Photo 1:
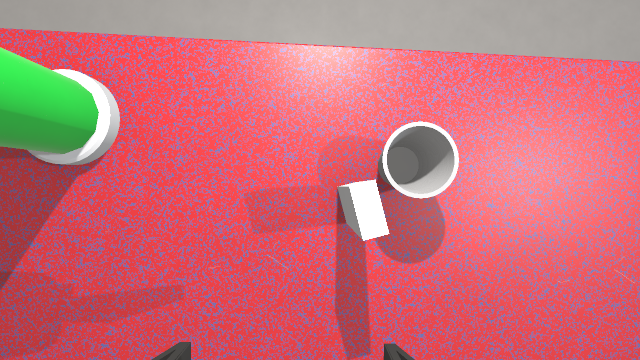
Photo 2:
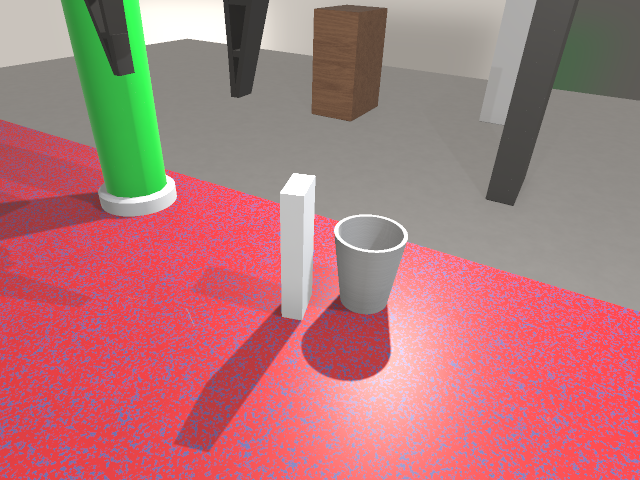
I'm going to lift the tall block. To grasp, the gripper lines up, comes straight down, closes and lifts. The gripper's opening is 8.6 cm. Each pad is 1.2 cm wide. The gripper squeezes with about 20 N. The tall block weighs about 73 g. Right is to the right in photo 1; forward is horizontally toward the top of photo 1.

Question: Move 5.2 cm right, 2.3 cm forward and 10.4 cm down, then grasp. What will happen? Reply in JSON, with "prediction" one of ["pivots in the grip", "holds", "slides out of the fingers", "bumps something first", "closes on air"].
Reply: {"prediction": "closes on air"}

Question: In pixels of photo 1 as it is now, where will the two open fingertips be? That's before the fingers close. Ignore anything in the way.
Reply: (310, 257) and (426, 258)

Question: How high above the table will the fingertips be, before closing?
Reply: 9.4 cm

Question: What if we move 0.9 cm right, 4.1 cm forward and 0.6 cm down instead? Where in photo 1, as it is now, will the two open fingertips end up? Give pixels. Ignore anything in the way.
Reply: (216, 259) and (400, 261)

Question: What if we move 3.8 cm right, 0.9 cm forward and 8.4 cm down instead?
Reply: (288, 284) and (414, 285)

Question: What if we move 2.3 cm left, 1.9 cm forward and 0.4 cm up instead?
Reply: (135, 317) and (333, 318)
